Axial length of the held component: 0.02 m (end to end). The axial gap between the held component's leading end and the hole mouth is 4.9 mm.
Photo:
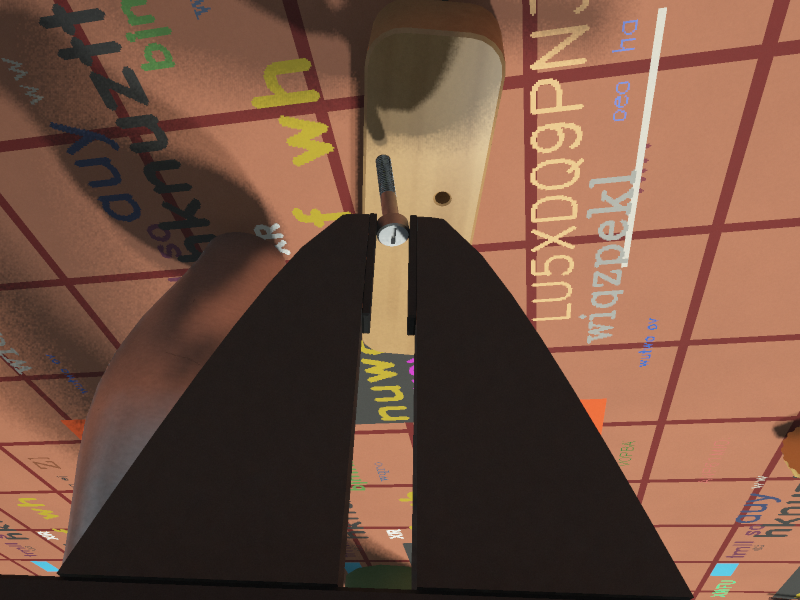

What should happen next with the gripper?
Swing the held component's rear end 9.7° left and 5.3° toward the camera, pivoting on its tip. Move the held component 12.4 mm right and 11.9 mm away from the camera. Then push it straight in.
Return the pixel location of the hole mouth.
(442, 198)
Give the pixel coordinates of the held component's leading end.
(383, 160)
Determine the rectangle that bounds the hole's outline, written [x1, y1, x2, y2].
[434, 192, 450, 204]
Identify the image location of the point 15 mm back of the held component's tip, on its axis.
(390, 215)
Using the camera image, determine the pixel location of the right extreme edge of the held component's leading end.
(390, 159)
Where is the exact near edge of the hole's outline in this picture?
(443, 192)
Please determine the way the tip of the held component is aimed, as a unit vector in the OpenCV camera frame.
[-0.10, -0.79, 0.60]
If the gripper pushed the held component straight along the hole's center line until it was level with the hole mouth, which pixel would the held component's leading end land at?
(385, 145)
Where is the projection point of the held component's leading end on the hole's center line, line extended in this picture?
(442, 213)
